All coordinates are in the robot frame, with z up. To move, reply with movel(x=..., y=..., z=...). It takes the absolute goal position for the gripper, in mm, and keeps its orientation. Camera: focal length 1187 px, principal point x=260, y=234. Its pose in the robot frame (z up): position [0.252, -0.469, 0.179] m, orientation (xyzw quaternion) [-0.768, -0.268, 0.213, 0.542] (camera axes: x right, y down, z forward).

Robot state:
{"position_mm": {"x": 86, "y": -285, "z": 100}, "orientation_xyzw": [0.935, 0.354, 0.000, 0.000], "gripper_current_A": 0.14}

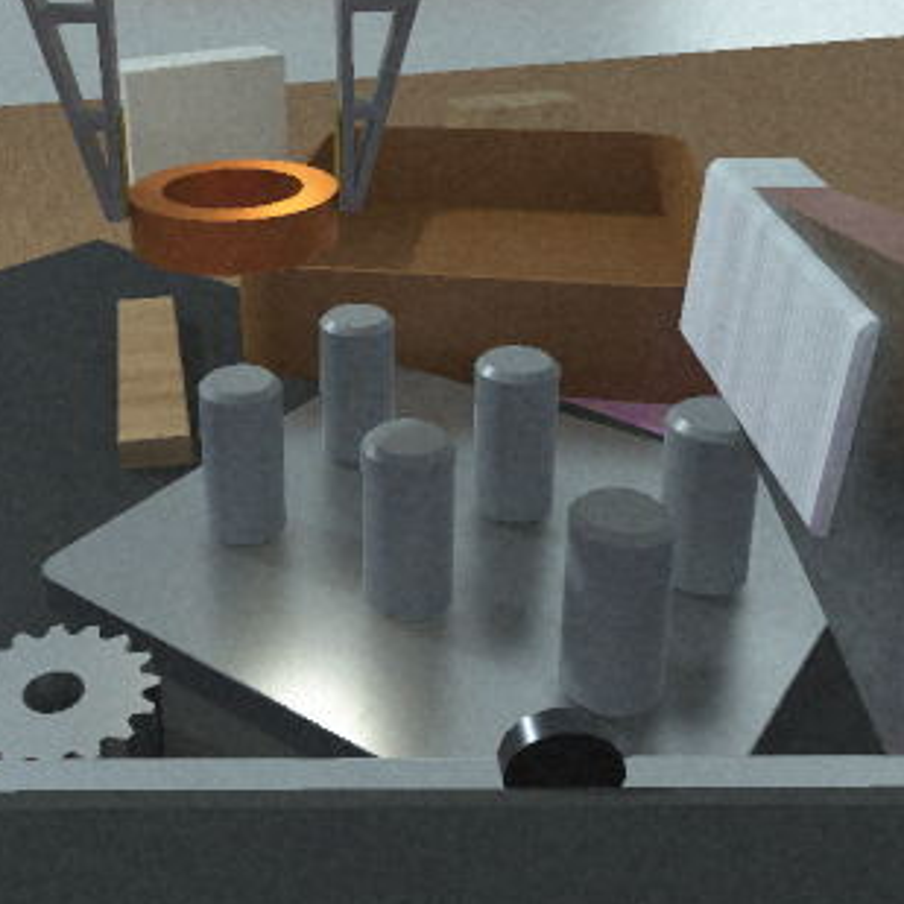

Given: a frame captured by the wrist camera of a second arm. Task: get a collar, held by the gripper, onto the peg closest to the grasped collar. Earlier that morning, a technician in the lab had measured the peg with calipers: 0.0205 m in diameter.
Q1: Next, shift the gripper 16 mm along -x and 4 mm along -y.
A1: movel(x=70, y=-289, z=100)
